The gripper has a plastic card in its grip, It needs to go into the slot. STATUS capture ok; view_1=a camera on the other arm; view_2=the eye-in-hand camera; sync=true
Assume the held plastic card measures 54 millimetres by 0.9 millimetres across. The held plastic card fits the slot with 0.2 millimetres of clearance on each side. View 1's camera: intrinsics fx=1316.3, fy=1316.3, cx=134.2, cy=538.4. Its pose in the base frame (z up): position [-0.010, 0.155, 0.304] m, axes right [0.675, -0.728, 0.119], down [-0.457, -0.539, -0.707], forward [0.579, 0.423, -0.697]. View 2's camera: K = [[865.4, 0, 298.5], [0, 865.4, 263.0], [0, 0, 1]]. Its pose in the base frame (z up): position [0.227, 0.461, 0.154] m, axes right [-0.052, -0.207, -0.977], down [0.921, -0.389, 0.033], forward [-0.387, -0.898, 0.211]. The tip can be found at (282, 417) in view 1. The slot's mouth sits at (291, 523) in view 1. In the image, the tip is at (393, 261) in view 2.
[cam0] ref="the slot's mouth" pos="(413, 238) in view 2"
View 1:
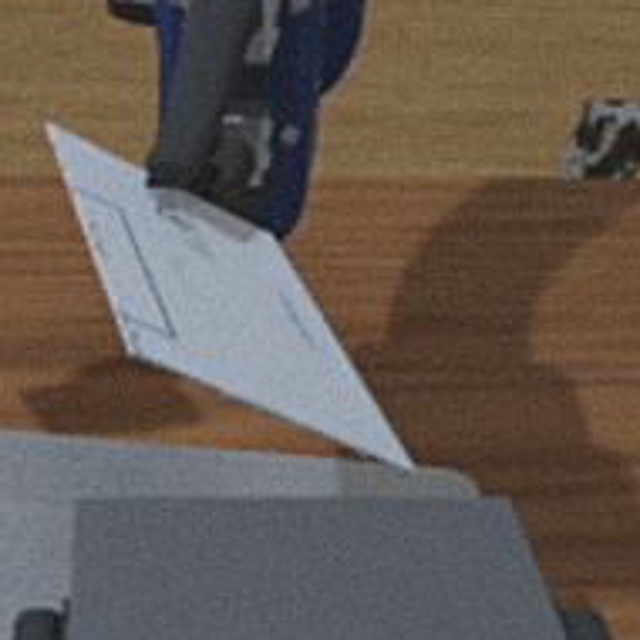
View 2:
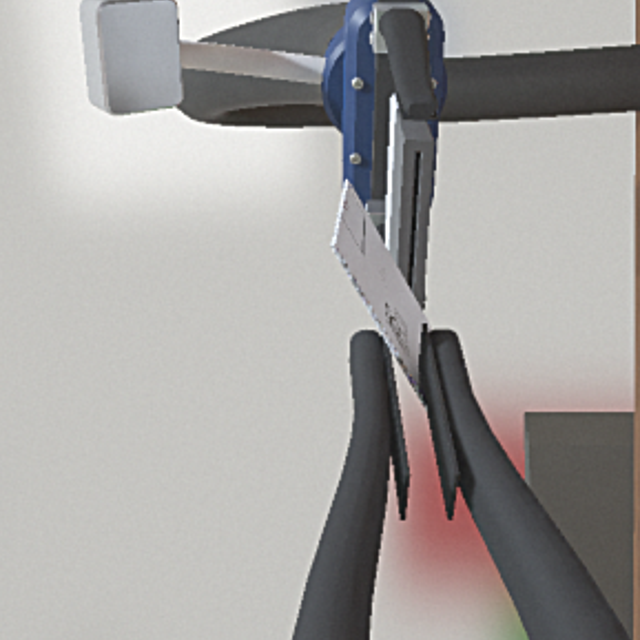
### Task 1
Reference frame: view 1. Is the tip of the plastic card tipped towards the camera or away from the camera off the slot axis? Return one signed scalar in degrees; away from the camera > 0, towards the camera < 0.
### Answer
5
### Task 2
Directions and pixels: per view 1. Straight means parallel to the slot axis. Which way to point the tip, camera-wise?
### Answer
Toward the camera.
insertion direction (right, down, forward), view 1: [0.00, 0.59, -0.81]
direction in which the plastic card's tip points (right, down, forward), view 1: [0.19, 0.62, -0.76]
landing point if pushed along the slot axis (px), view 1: (293, 480)
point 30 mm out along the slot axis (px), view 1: (273, 416)
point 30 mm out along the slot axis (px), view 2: (423, 282)
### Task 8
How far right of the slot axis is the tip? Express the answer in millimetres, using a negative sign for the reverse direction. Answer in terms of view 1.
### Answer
1.3
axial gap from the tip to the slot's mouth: 17.4 mm
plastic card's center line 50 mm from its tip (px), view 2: (397, 312)
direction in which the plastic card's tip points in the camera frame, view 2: [0.08, -0.23, 0.97]
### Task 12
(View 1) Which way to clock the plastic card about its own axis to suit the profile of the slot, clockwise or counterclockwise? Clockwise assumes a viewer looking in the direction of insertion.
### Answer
clockwise
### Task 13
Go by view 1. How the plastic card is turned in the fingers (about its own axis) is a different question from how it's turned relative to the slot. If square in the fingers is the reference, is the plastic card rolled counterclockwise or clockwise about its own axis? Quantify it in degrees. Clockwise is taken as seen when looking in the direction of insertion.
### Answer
counterclockwise, 30°
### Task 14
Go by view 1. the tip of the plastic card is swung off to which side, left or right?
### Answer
right
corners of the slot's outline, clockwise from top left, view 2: (416, 156), (420, 156), (410, 314), (406, 314)
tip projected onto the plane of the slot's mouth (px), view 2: (389, 238)
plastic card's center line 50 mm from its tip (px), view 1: (205, 265)
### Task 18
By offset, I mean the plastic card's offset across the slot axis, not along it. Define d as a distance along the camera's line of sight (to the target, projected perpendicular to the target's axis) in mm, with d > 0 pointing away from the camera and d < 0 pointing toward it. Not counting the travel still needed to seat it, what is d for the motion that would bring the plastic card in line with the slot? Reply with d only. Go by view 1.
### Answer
7.2
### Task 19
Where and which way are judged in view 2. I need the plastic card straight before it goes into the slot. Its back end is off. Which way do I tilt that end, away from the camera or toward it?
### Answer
Away from the camera.
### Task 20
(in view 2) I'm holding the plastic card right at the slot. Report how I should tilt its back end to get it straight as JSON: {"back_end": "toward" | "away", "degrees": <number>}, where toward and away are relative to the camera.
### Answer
{"back_end": "away", "degrees": 11}
